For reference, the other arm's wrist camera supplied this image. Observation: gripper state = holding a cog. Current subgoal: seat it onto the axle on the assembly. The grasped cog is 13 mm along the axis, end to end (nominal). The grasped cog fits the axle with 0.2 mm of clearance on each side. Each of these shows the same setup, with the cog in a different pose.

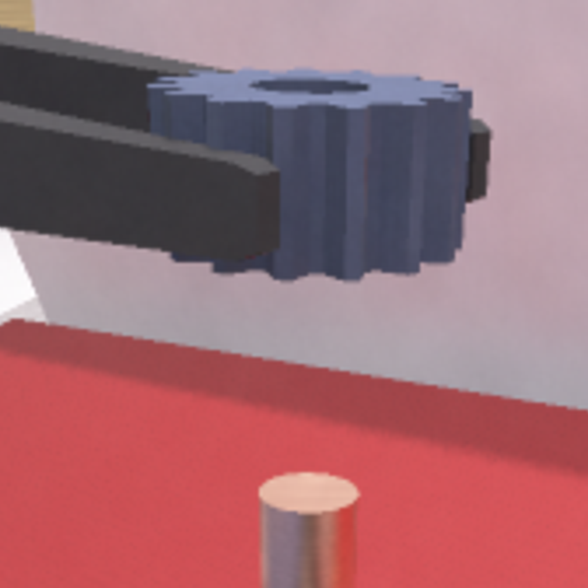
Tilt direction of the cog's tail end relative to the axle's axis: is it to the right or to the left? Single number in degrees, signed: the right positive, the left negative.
0
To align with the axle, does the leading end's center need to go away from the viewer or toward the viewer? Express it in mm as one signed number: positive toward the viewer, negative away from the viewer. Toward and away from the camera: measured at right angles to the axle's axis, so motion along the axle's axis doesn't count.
0.0
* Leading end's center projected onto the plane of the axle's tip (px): (308, 492)

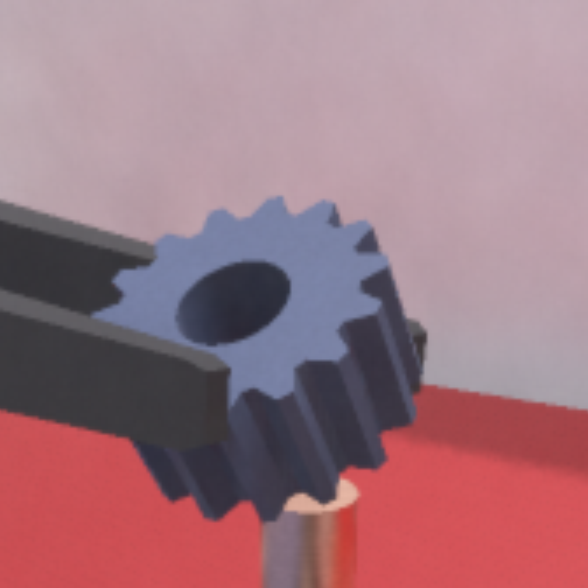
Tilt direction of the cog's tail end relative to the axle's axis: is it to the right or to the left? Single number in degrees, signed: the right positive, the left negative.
-18
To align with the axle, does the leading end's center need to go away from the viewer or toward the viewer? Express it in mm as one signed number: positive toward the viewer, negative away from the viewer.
-3.6
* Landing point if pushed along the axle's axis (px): (280, 506)

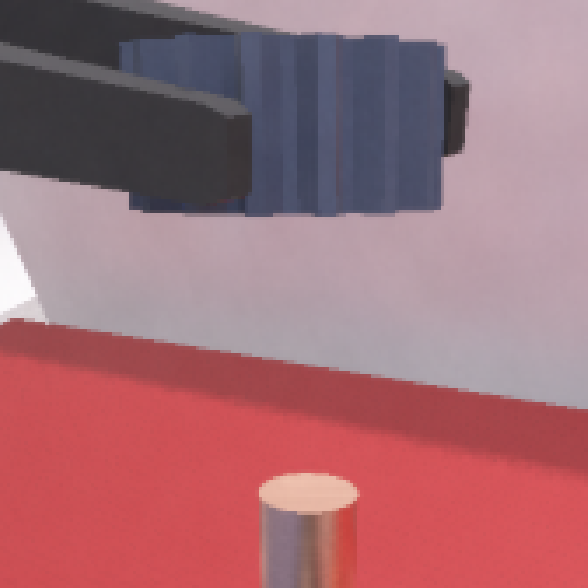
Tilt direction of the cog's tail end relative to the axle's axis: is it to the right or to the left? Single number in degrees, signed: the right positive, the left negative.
-1
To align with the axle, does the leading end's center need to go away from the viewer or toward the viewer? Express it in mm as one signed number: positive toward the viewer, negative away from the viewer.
-0.4
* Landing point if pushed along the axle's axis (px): (287, 493)

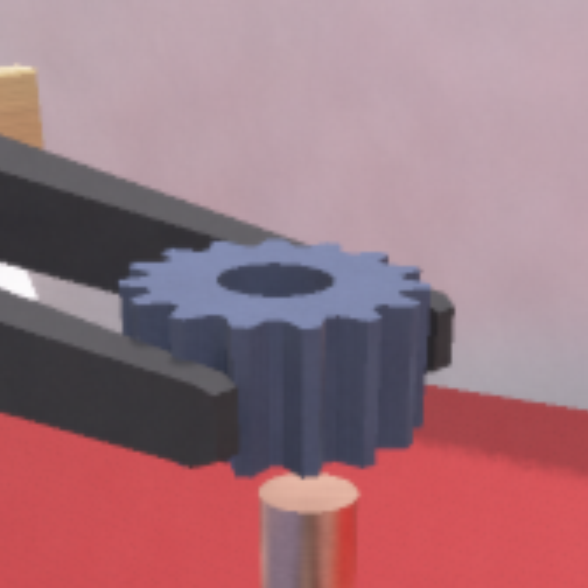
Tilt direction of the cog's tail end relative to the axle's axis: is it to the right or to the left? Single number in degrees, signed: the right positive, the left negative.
0
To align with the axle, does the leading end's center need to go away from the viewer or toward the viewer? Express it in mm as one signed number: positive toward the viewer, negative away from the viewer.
-3.4
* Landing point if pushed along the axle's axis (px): (277, 505)

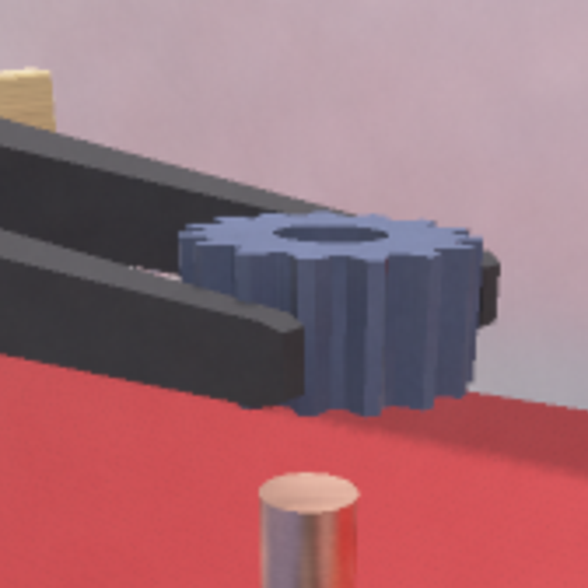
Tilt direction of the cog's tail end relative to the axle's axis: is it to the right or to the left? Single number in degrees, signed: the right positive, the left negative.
0
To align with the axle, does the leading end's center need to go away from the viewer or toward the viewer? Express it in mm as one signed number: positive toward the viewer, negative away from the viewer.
-0.3
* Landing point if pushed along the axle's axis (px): (327, 493)

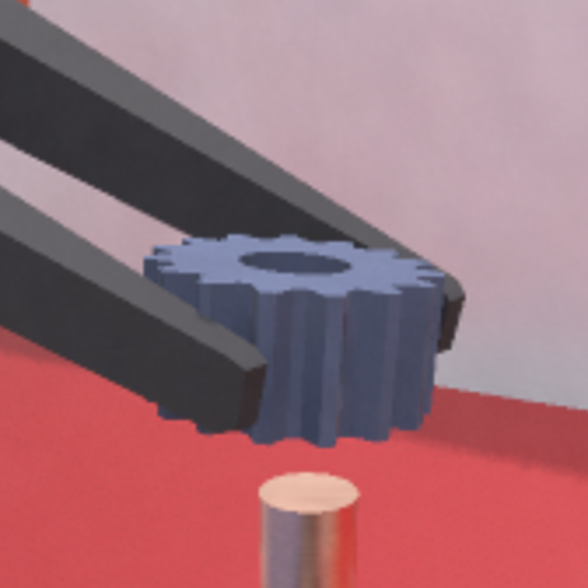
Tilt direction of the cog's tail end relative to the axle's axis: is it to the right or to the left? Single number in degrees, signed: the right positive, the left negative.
3
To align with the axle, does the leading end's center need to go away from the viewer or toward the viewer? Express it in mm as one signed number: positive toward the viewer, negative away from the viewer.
0.1
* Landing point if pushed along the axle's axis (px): (288, 491)

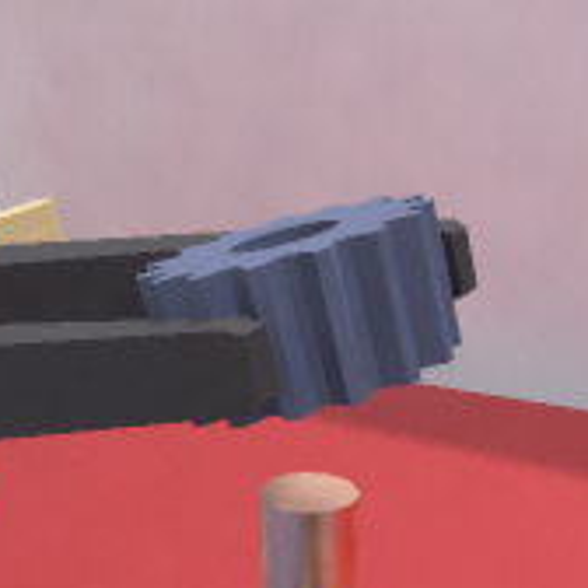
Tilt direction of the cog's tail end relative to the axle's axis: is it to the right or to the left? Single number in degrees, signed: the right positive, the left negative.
-15
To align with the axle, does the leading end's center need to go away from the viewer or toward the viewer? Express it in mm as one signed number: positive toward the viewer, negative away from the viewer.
-0.9
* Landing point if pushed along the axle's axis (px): (318, 495)
